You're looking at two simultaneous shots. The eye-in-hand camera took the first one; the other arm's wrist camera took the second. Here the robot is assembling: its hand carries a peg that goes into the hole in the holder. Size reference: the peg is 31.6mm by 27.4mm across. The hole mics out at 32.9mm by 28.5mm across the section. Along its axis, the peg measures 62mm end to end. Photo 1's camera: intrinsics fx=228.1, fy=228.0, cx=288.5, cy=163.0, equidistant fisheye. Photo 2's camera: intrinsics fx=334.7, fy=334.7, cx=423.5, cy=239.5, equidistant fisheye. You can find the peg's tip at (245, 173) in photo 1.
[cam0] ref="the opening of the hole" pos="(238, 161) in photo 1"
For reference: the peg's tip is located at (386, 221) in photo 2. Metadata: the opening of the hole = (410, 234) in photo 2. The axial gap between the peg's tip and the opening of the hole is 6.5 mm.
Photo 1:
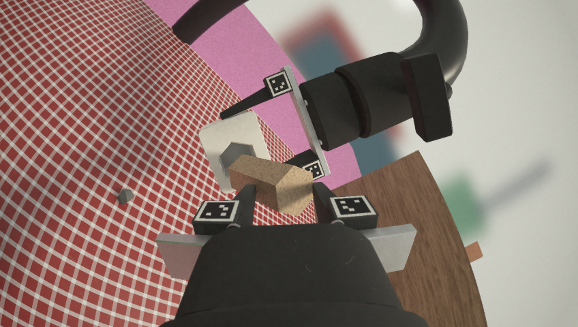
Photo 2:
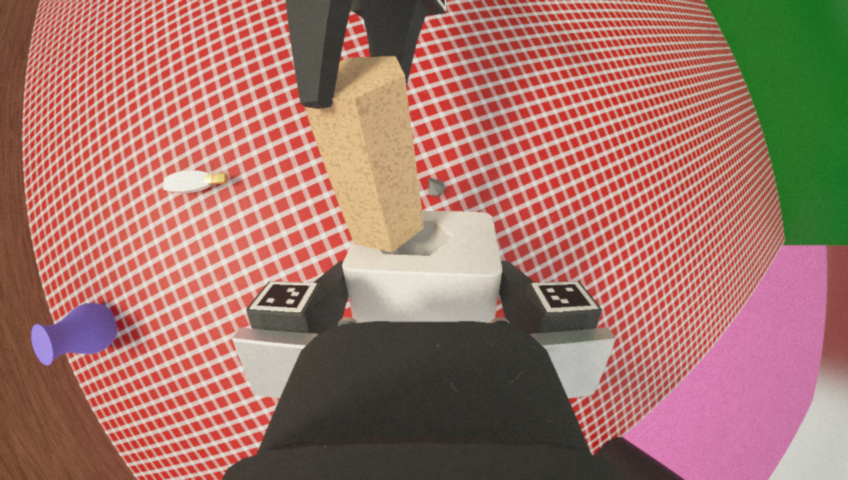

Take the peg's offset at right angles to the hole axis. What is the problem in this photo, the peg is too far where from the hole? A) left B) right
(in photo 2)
A
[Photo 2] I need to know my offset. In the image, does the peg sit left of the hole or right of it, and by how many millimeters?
Left of it, 9.7 mm
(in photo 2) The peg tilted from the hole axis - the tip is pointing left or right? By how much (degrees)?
right, 6 deg
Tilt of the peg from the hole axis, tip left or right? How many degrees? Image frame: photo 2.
right, 6 deg
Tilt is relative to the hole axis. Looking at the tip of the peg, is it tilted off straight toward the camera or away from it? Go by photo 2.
Away
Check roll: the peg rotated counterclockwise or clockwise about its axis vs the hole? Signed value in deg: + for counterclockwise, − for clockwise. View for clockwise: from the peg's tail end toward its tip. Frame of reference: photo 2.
-13
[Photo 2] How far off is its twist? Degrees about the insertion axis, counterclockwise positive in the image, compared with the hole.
-13
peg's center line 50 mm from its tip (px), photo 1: (283, 187)
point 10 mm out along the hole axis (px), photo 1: (239, 164)
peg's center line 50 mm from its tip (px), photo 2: (359, 111)
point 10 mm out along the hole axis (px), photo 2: (410, 212)
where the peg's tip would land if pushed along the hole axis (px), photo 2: (387, 235)
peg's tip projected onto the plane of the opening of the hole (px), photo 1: (244, 171)
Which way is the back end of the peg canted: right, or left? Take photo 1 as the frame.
It's canted right.
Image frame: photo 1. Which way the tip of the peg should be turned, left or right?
It should be turned to the right.
